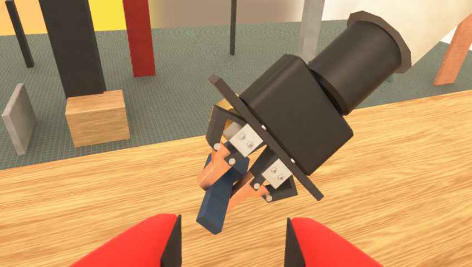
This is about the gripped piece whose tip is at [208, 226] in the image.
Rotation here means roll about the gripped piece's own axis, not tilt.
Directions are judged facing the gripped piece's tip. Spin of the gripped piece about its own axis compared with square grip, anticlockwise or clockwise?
Anticlockwise

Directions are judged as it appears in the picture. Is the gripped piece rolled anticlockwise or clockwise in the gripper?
Anticlockwise
